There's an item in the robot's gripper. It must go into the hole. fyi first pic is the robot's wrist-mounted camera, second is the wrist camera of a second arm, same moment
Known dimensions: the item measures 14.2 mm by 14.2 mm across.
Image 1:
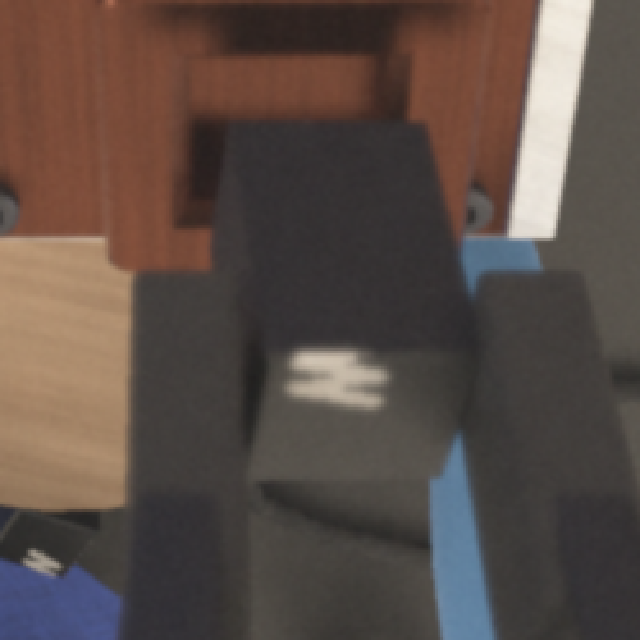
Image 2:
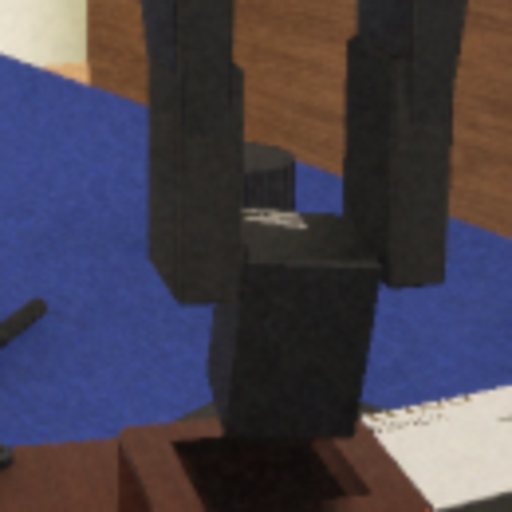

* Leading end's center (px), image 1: x=313, y=182
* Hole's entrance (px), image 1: x=287, y=144
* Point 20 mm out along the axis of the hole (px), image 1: x=303, y=341
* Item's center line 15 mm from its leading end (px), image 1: x=344, y=350
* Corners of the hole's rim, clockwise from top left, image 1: x=191, y=71, x=390, y=70, x=378, y=214, x=192, y=214
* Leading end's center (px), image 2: x=277, y=408
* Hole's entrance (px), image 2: x=268, y=467
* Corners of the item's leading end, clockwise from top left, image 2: x=210, y=378, x=323, y=381, x=348, y=439, x=226, y=437
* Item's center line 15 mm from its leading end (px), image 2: x=295, y=284
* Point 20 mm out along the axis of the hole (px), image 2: x=271, y=297
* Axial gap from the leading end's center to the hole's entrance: 6.2 mm
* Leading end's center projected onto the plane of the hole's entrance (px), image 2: x=276, y=458
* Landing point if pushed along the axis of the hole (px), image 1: x=307, y=126
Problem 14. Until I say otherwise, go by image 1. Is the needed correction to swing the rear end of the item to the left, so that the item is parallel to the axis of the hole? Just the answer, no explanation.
Yes
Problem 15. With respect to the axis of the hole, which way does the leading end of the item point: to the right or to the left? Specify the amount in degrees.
4° left
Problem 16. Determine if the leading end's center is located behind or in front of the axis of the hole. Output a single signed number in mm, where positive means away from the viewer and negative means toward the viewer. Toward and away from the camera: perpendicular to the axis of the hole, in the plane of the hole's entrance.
-1.8
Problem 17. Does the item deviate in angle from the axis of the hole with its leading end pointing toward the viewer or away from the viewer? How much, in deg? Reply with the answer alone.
6° toward
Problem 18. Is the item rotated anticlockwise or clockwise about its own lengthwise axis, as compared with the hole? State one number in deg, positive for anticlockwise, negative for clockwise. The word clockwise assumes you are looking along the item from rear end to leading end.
-6
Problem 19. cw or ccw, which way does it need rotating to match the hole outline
ccw
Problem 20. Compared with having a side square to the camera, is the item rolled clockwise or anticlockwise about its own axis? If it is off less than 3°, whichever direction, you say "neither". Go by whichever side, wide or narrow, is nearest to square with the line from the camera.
Clockwise
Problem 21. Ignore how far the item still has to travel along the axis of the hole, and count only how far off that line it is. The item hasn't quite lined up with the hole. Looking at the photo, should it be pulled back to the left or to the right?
It should be pulled back to the left.
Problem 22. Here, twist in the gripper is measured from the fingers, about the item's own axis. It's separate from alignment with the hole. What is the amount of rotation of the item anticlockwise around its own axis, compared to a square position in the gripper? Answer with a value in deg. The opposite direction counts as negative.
-6
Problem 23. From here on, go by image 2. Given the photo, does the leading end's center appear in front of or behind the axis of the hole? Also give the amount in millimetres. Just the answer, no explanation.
2.3 mm behind
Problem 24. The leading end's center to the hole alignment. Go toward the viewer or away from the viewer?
Toward
